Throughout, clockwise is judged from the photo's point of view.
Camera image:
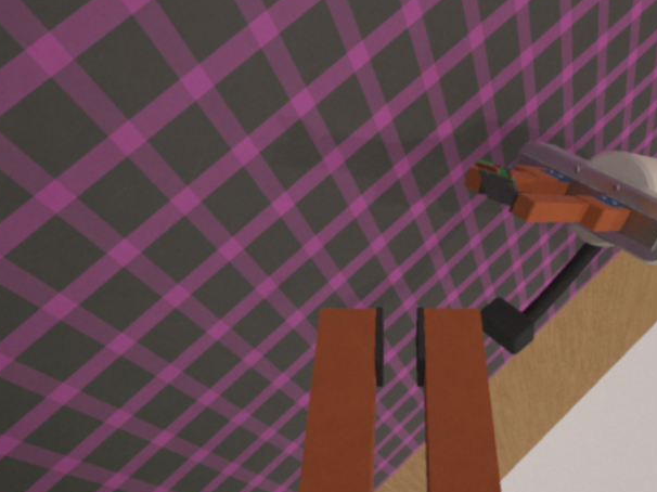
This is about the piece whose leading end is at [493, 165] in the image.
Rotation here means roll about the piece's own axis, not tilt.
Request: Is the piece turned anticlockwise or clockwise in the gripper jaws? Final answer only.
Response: anticlockwise
